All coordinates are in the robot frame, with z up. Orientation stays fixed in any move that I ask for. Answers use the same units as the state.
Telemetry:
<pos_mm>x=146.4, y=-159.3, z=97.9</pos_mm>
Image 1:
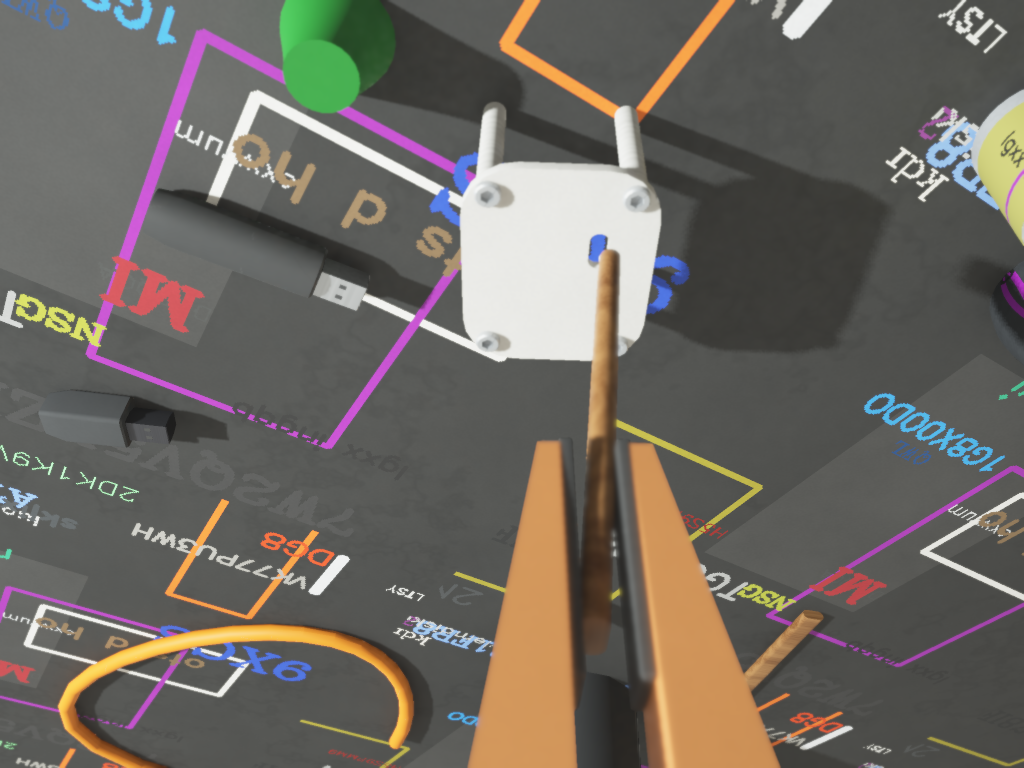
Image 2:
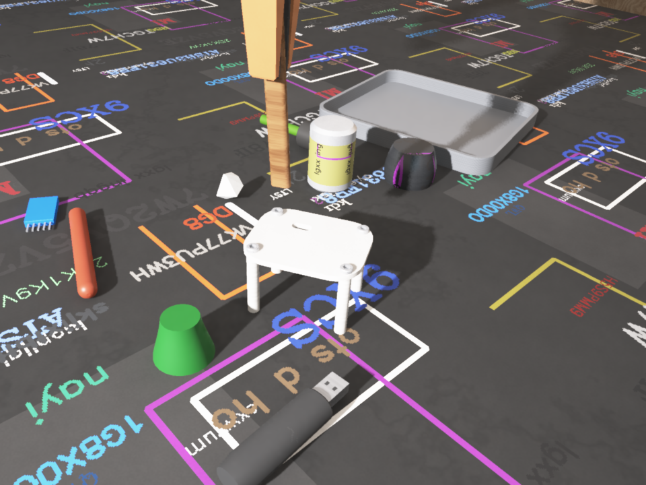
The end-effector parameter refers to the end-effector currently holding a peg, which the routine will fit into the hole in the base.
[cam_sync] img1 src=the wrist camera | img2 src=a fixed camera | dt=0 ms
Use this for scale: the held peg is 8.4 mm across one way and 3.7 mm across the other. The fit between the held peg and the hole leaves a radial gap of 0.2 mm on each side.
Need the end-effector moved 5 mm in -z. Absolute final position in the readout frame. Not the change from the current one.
x=146.4, y=-159.3, z=92.9
